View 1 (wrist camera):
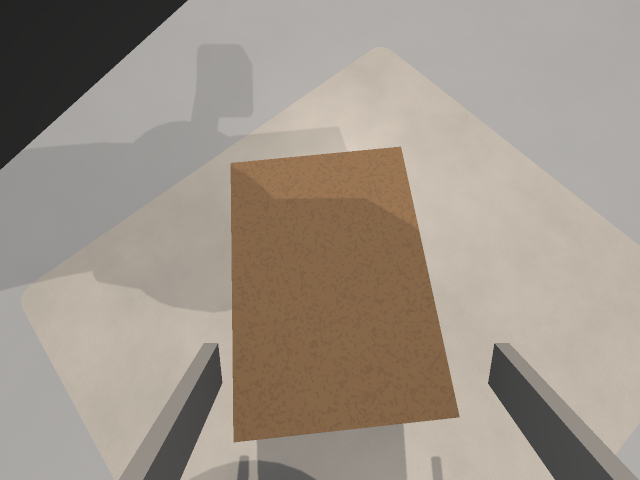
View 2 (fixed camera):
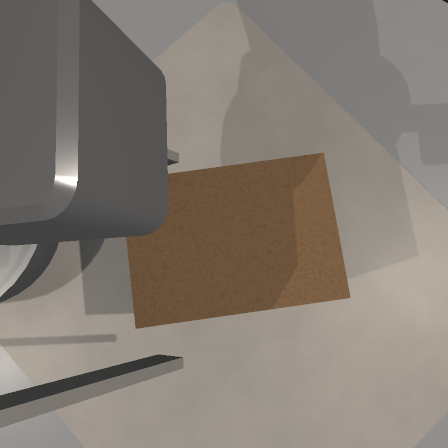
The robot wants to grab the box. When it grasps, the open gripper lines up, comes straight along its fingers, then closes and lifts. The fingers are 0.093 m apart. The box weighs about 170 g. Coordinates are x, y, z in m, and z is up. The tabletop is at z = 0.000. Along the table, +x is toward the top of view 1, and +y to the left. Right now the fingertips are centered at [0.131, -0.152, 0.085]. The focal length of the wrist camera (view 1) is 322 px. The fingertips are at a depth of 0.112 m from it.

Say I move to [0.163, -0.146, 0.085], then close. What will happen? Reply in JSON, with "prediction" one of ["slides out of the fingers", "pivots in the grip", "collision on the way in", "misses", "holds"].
{"prediction": "holds"}

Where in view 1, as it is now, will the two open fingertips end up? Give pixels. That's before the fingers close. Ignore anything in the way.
[216, 271] and [460, 271]

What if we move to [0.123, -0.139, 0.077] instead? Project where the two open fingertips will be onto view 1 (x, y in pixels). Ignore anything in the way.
[192, 383] and [447, 384]

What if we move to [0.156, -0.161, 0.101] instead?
[242, 282] and [529, 281]

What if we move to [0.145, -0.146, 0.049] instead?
[236, 328] and [435, 328]

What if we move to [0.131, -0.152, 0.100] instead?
[206, 362] and [513, 363]

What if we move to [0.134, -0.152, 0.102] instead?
[205, 352] and [514, 353]

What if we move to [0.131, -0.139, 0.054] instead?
[213, 359] and [425, 359]

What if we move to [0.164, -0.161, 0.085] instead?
[253, 269] and [497, 268]
